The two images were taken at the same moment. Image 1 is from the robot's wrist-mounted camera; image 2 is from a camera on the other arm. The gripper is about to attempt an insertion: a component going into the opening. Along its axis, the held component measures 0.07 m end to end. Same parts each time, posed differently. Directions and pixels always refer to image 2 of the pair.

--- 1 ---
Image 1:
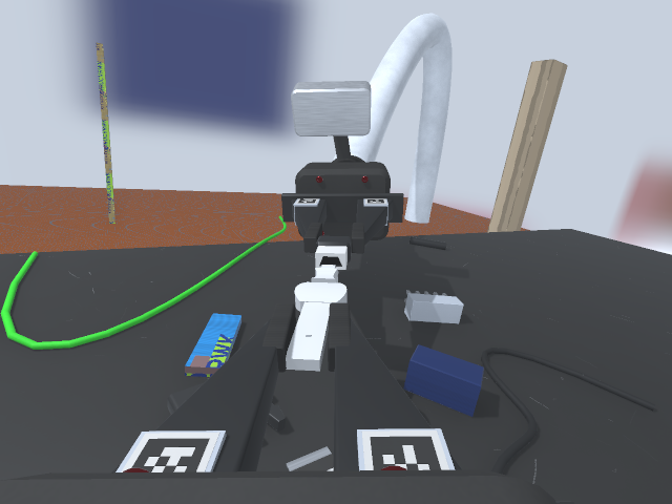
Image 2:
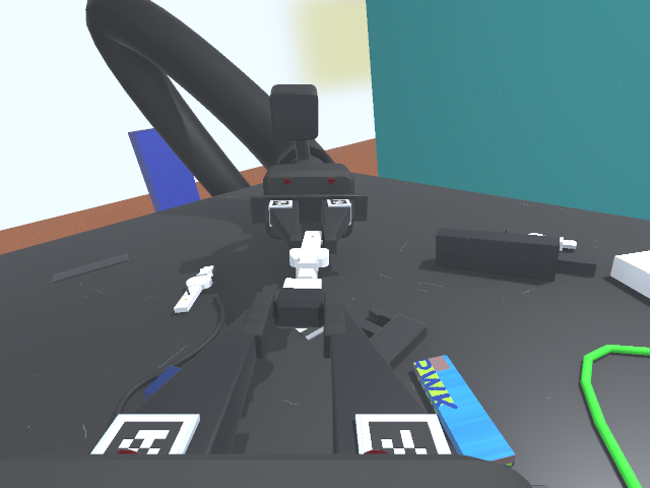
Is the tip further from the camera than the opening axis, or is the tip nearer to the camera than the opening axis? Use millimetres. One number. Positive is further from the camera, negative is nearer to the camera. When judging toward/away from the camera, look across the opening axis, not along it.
0.0
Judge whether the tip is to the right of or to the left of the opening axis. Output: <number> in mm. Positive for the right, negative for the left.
0.0
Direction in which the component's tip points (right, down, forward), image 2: [-0.02, 0.33, -0.94]

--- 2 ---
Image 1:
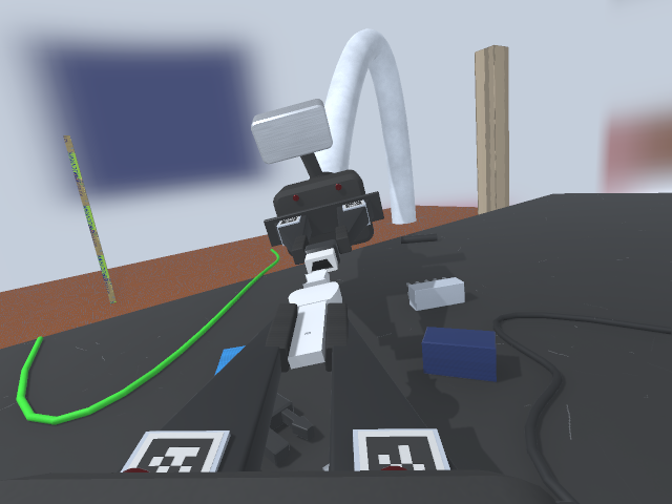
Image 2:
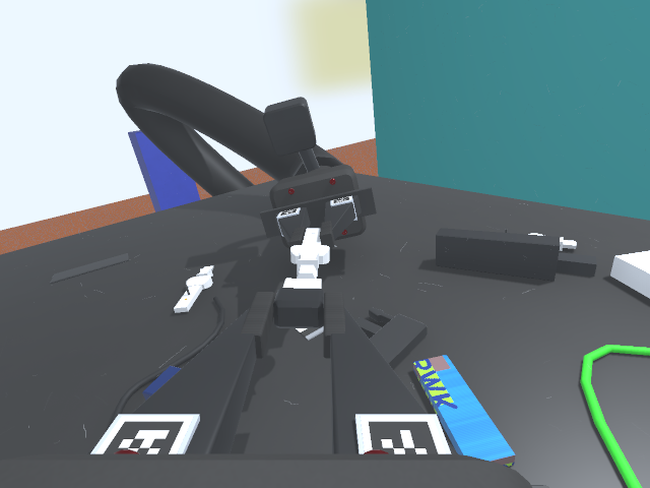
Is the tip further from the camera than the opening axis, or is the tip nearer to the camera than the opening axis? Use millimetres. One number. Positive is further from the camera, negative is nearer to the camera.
-0.1
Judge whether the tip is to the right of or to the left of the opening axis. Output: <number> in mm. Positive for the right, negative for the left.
0.1
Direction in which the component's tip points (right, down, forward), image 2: [-0.03, 0.33, -0.94]

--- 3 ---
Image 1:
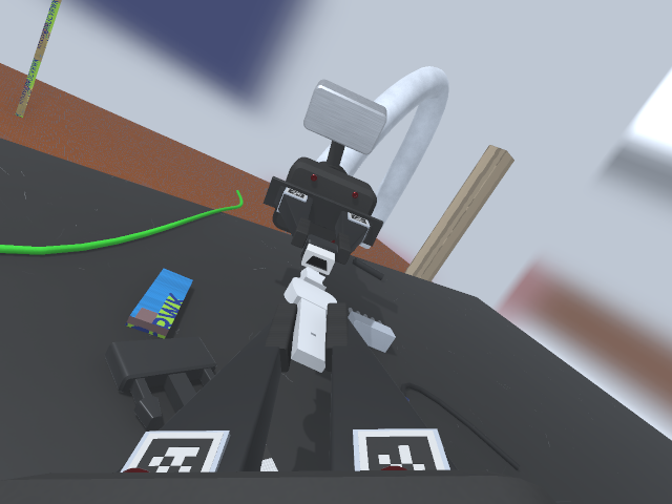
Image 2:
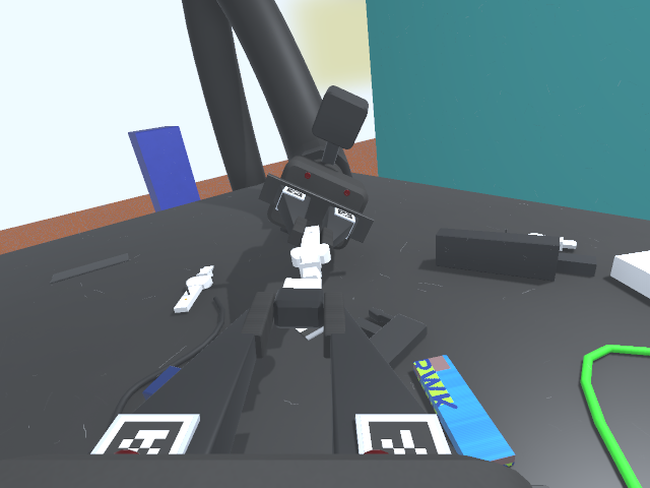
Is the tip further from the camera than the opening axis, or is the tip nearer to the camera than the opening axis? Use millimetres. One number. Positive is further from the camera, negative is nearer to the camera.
1.0
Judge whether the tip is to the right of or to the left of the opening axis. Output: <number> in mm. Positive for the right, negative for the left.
2.3
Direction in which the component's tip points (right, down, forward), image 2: [0.03, 0.37, -0.93]

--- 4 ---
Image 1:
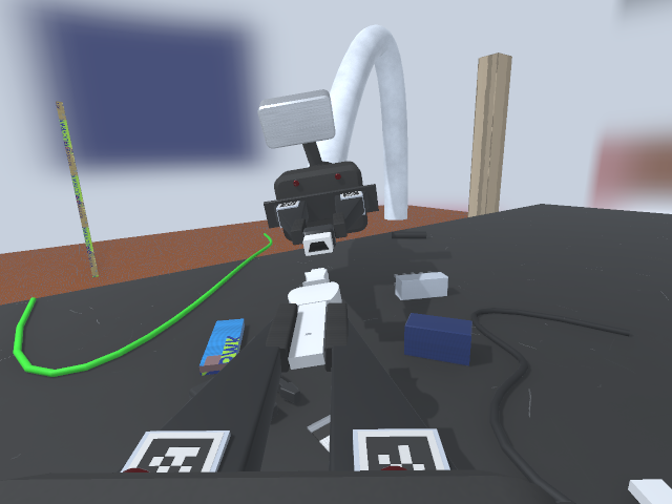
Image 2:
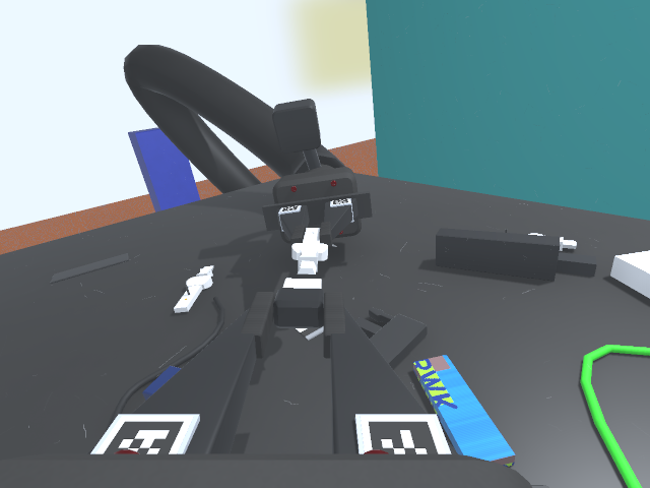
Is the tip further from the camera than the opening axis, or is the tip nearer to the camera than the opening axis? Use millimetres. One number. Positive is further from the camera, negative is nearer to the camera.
4.3
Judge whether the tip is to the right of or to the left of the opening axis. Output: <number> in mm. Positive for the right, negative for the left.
-0.2
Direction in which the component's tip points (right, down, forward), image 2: [-0.02, 0.33, -0.94]
